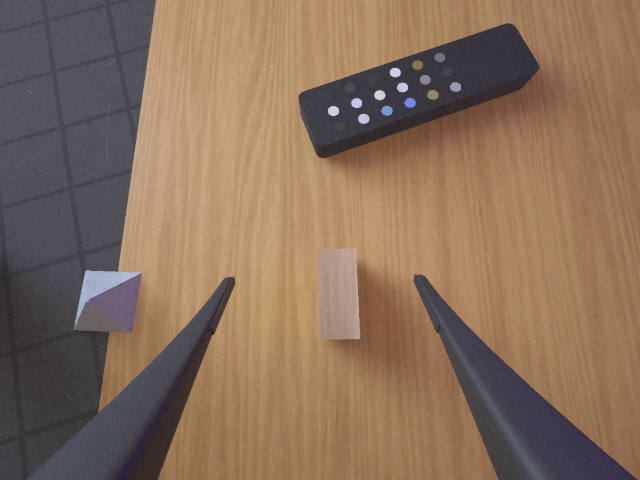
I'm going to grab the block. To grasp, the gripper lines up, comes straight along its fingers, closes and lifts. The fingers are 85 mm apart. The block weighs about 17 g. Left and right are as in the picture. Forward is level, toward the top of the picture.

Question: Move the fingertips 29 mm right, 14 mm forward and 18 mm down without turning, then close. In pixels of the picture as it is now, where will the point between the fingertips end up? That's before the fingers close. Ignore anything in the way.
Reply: [377, 255]

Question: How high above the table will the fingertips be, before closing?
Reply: 27 mm

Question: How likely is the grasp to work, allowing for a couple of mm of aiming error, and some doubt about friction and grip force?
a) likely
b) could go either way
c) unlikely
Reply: b

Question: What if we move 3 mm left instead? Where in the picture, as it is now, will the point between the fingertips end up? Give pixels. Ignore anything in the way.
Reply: [317, 278]

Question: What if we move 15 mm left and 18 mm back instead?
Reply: [292, 318]

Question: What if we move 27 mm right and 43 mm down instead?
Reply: [367, 284]

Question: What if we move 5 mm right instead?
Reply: [333, 278]
